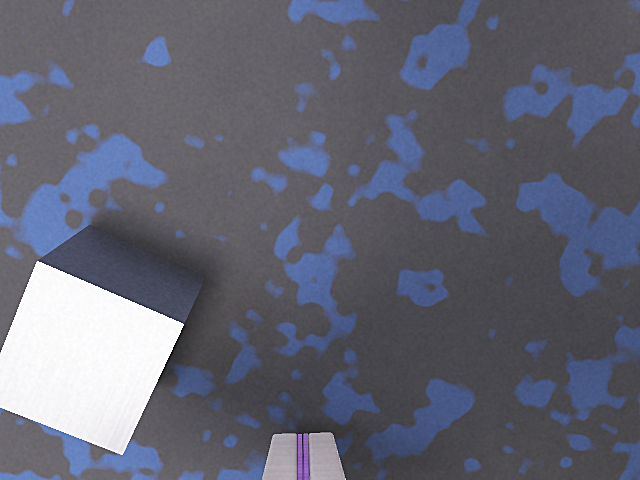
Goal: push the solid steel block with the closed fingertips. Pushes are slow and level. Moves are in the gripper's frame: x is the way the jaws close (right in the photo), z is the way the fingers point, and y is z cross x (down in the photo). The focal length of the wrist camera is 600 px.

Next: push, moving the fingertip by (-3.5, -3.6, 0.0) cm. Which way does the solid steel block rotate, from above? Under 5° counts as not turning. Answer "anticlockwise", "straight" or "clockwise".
anticlockwise
